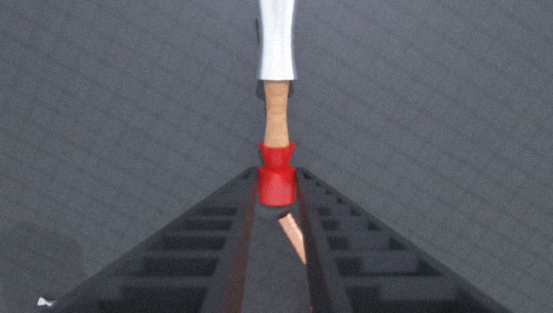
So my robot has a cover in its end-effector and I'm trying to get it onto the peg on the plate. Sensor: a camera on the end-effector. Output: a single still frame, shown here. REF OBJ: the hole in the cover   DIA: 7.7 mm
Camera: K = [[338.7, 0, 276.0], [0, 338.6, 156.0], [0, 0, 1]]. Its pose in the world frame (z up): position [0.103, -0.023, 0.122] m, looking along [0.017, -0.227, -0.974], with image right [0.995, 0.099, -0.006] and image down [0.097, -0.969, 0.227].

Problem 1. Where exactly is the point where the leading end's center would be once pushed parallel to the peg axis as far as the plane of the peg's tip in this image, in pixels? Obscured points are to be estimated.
[283, 211]

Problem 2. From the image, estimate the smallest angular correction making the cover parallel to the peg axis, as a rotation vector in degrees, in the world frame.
[-1, -1, 29]

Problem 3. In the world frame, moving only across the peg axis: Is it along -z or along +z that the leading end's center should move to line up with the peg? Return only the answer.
+z

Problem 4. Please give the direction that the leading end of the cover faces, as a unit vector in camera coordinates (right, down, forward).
[0.00, 0.97, 0.25]

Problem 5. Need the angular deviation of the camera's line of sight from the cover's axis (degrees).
68.5°

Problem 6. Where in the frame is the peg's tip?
[283, 215]

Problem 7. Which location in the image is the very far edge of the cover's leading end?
[273, 192]

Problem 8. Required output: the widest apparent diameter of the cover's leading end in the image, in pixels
37 px

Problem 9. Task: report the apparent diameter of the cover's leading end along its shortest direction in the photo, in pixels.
14 px

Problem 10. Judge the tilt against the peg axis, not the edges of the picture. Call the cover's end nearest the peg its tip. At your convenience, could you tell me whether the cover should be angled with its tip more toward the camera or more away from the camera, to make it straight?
Toward

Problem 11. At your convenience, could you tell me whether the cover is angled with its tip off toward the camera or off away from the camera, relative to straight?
Away

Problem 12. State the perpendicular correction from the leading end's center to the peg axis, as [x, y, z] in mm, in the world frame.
[-0.4, -0.2, 3.9]

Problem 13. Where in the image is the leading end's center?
[276, 198]

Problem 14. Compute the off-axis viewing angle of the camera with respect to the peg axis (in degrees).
69.7°

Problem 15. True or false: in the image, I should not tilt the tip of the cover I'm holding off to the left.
True

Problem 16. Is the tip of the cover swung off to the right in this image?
No.

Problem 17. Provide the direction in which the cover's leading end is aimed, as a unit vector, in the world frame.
[0.10, -0.99, -0.02]

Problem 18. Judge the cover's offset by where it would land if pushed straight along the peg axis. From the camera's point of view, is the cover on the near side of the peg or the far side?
The far side.

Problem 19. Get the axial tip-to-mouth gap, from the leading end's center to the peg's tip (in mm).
7.3 mm
